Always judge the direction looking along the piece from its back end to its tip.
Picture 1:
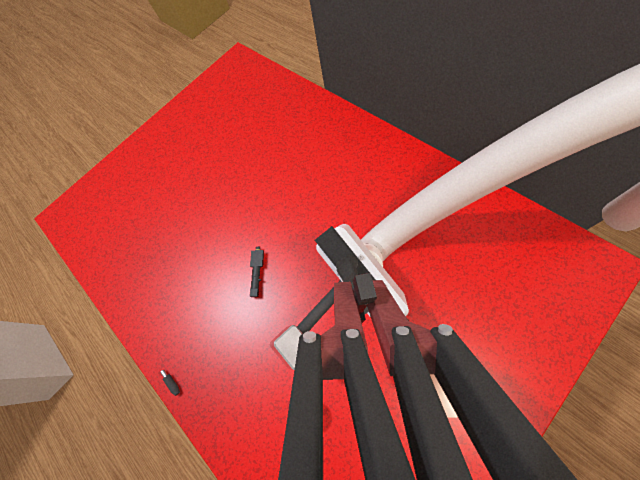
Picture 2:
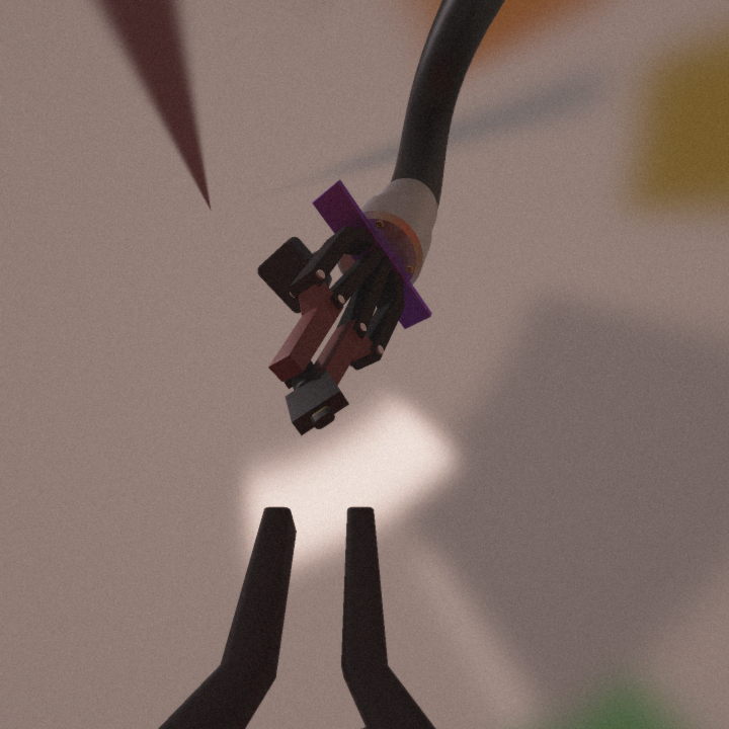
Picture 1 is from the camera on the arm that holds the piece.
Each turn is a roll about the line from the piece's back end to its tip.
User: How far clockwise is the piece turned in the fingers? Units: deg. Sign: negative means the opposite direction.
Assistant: -8

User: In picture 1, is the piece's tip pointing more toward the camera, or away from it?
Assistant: Away

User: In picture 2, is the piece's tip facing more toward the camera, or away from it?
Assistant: Toward

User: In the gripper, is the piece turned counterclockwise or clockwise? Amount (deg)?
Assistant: Counterclockwise, 8°
